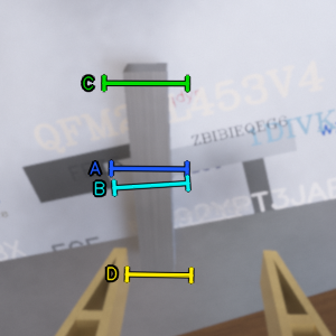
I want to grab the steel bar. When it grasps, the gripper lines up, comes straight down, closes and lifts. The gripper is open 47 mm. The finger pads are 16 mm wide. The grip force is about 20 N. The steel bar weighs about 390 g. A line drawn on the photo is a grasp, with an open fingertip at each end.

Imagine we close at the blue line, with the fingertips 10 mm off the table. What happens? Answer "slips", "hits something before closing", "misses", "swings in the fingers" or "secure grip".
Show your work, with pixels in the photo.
Open fingertips: [111, 168] and [187, 169]
Way in: clear.
The fingers overlap it by 4 mm from their tips.
Width at the pads: 23 mm
Once gripped, the pads press on it head-on.
Weight: about 390 g
Center of mass: [153, 178], 10 mm horizontally from the middle of where it's gripped
The pads can hold that.
Answer: secure grip
